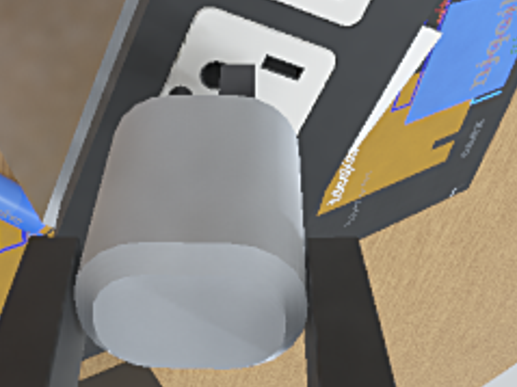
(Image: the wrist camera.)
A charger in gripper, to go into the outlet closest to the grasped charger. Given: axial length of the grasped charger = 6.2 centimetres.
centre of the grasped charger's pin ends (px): (211, 95)
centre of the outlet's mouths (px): (244, 85)
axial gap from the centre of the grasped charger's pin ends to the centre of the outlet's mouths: 2.2 mm
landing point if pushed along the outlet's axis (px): (211, 89)
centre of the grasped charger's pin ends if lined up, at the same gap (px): (245, 91)
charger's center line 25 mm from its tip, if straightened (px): (210, 175)

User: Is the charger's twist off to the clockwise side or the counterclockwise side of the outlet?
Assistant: counterclockwise

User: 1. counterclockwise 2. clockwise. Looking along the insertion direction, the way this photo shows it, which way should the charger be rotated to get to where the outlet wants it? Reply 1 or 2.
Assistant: 2

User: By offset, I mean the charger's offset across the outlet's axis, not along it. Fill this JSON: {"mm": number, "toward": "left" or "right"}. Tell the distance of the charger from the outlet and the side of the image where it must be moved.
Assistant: {"mm": 6.4, "toward": "right"}

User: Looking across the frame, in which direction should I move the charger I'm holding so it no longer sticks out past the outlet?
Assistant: To the right.

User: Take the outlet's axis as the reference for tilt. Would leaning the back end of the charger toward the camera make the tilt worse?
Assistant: Yes

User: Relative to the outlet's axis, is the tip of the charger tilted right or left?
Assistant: right

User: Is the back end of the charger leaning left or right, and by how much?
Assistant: Left, 2°

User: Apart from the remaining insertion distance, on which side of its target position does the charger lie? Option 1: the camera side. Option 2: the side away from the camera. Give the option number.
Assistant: 2

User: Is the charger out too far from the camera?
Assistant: Yes
